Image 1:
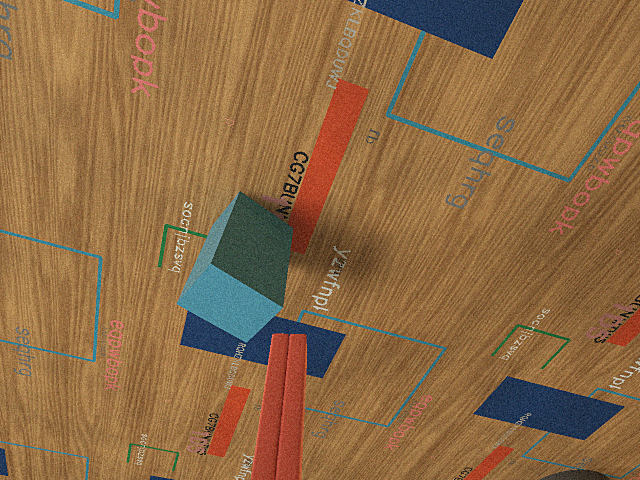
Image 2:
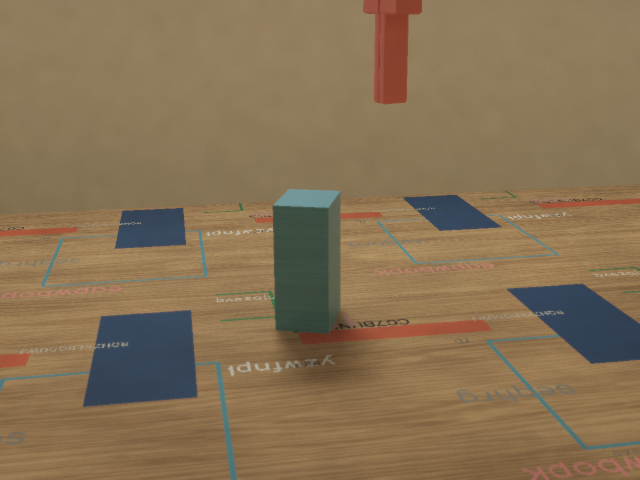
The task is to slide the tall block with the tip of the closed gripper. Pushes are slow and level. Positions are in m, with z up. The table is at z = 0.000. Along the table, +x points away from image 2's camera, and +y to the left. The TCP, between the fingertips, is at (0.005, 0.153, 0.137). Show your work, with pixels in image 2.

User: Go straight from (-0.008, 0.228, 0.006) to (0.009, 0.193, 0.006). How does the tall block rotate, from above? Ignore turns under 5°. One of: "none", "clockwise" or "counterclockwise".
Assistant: Center of mass: (308, 259)
Path: (261, 328) to (320, 317)
Looking along the push, its line passes 0.014 m right of the center of mass.
Pushing on the right turns it counterclockwise.
Answer: counterclockwise
